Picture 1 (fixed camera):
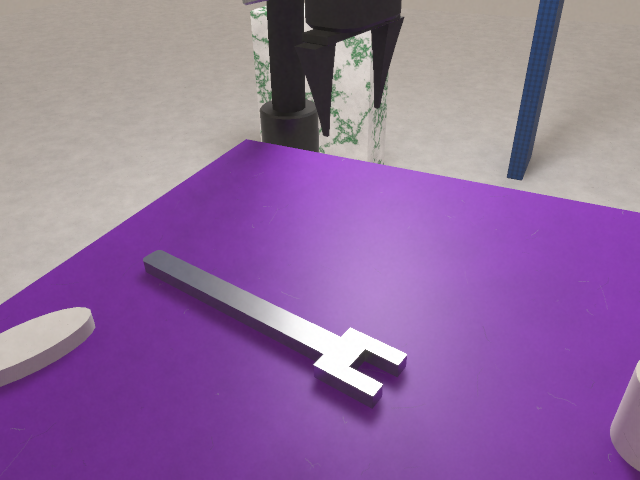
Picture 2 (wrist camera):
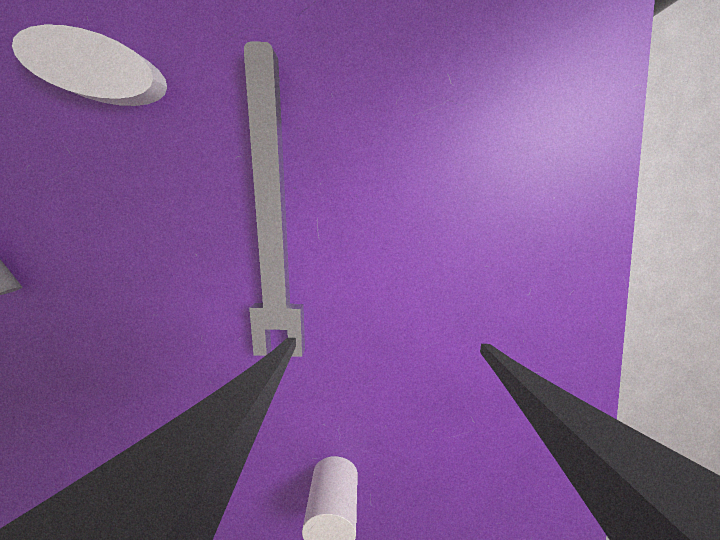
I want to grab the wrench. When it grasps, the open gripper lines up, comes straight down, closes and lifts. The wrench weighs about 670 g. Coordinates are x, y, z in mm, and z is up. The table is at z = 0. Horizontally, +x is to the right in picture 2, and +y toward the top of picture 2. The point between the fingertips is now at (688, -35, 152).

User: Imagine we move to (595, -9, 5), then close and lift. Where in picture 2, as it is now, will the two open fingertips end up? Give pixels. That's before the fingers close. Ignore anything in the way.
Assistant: (235, 233) and (310, 235)

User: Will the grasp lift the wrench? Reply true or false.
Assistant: true

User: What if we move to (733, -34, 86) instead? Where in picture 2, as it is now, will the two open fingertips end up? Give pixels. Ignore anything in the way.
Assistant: (397, 286) and (508, 289)

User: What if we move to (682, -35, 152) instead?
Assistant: (280, 341) and (465, 347)
